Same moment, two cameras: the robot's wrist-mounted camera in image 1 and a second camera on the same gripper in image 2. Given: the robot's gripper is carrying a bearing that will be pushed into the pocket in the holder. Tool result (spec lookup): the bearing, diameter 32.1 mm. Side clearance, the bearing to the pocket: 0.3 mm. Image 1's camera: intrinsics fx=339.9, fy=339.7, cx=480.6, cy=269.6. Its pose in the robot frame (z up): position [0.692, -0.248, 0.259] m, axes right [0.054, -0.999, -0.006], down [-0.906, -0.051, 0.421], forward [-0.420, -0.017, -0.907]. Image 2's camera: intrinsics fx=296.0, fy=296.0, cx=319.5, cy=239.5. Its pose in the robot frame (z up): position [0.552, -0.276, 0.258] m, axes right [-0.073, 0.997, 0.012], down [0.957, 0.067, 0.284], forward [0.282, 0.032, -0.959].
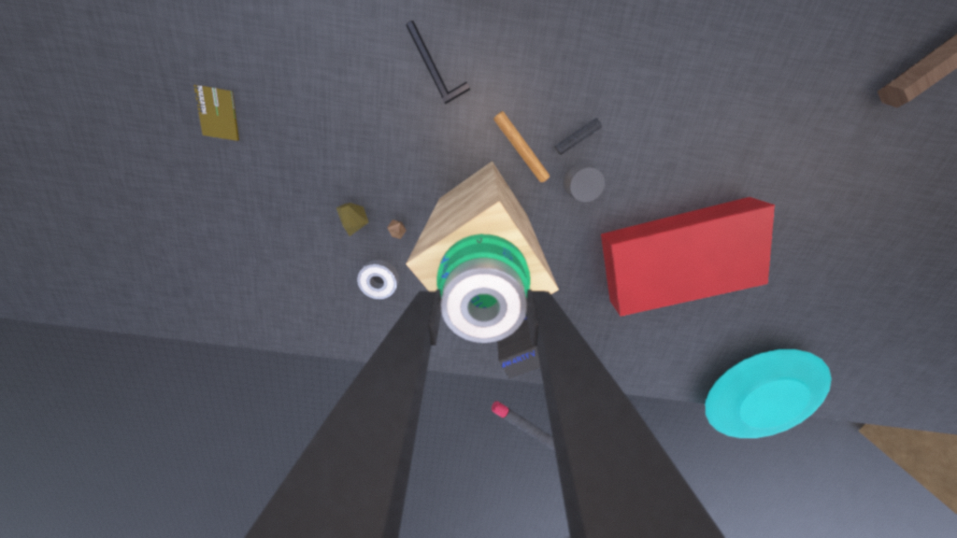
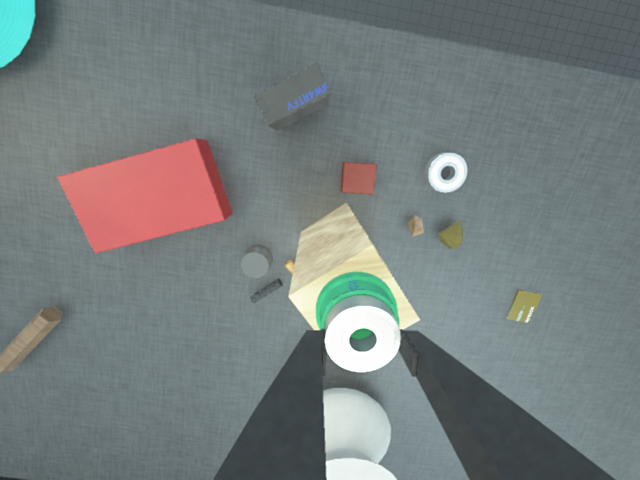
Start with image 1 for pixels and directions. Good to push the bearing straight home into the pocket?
Yes. It's lined up and straight, so slide it straight in.
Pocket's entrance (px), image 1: (483, 295)
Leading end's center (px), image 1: (483, 295)
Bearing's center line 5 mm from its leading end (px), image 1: (483, 301)
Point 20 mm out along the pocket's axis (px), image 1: (483, 323)
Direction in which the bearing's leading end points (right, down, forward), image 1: [0.00, -0.42, 0.91]
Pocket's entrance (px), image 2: (359, 326)
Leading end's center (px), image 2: (359, 327)
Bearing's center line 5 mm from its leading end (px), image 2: (361, 333)
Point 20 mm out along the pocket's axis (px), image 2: (367, 355)
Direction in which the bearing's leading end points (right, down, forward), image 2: [-0.01, -0.28, 0.96]
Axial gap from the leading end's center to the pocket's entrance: 0.2 mm
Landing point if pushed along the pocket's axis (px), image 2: (359, 326)
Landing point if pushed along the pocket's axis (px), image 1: (483, 294)
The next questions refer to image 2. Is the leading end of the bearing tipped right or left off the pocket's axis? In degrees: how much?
0°
